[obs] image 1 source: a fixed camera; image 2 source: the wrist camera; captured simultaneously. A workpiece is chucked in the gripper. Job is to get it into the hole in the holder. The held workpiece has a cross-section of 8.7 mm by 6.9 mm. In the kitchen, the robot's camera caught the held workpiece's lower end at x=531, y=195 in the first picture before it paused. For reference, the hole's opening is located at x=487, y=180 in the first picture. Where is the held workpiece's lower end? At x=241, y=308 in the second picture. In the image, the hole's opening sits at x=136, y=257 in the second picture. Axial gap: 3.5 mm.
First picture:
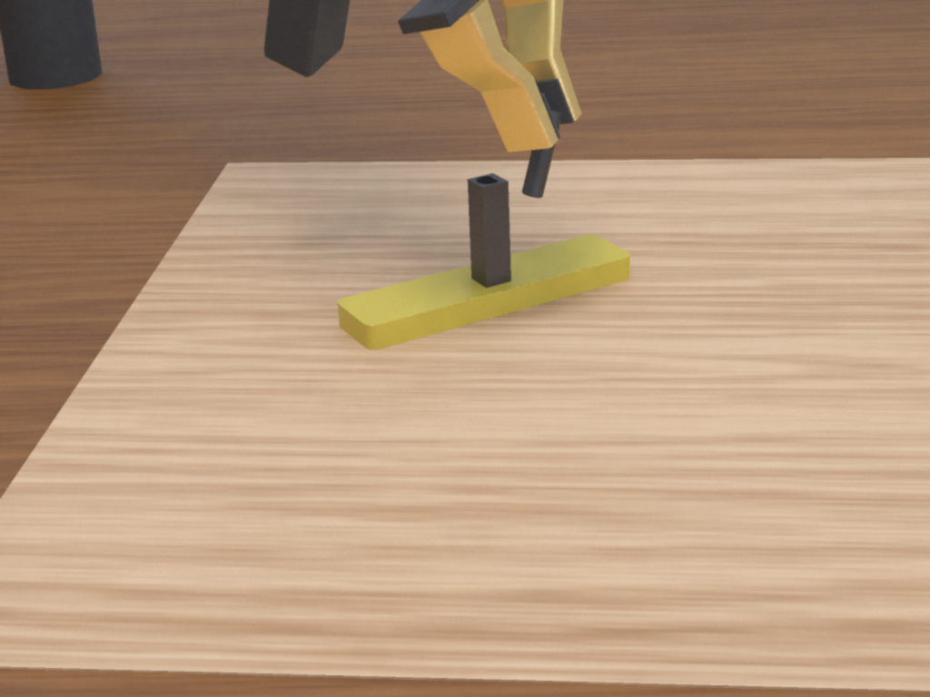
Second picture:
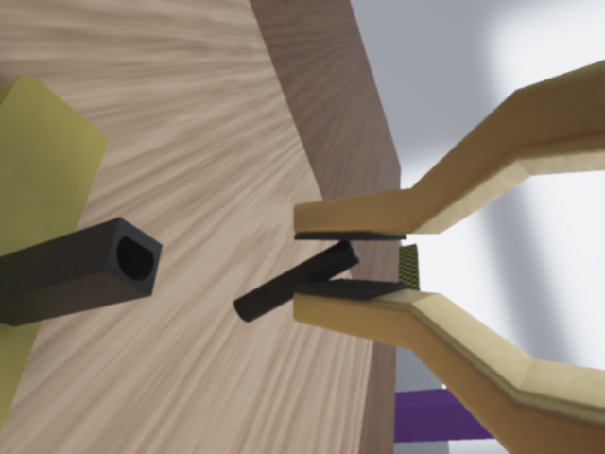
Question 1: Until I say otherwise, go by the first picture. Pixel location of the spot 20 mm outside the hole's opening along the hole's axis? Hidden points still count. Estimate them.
x=486, y=134
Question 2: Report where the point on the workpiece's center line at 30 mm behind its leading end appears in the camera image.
x=549, y=122
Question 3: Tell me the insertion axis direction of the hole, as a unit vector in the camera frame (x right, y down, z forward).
[0.04, 0.90, 0.44]
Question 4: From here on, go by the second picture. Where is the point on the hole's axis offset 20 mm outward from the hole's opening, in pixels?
x=215, y=235
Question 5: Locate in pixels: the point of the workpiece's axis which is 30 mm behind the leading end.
x=337, y=255
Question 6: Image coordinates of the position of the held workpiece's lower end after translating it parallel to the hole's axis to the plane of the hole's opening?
x=230, y=310
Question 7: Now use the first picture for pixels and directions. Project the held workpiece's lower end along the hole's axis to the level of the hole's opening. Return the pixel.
x=532, y=203
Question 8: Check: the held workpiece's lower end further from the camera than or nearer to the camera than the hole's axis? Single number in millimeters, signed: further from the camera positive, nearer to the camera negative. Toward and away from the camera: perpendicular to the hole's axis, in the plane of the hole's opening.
-29.4
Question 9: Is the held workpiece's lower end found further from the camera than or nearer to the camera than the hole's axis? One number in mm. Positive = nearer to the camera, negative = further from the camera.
29.4
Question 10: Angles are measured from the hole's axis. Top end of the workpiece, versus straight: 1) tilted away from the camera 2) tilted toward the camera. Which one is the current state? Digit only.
1
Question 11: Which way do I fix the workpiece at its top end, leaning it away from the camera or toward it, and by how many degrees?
Toward the camera, 10°
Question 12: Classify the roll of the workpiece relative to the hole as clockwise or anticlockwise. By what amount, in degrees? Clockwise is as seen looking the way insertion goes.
anticlockwise, 28°
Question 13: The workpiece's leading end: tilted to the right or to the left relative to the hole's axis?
left
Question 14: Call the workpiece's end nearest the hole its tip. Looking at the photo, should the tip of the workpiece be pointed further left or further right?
It should be pointed further right.
